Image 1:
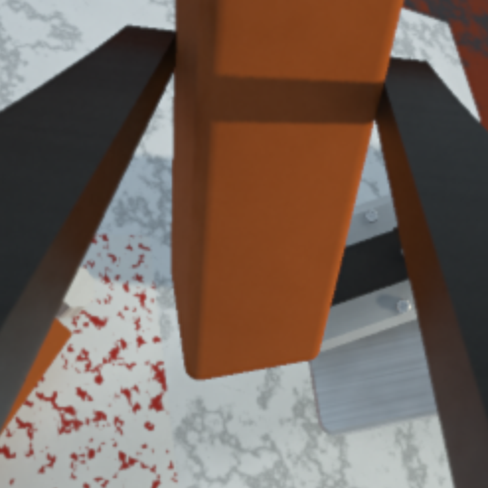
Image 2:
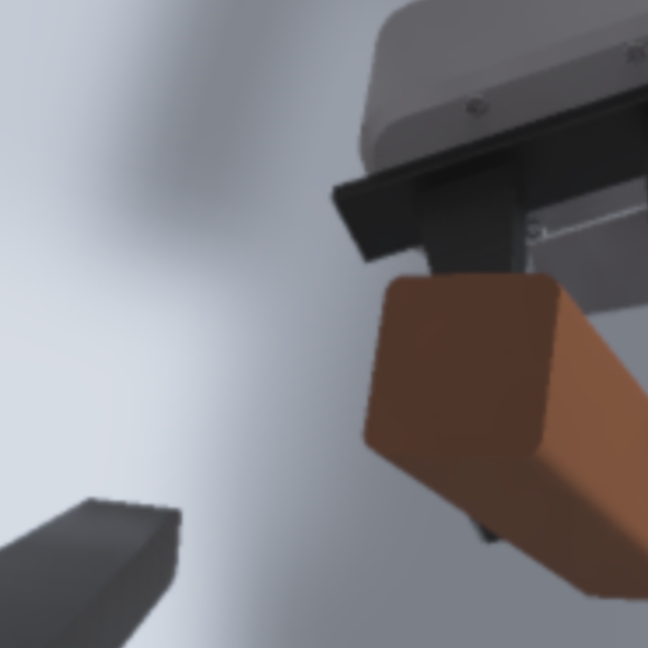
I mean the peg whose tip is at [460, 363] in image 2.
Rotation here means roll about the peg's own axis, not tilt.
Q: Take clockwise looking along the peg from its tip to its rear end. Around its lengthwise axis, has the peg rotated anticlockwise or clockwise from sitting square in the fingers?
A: Clockwise

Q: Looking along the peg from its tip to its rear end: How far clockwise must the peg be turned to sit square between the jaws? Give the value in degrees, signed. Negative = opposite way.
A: -17
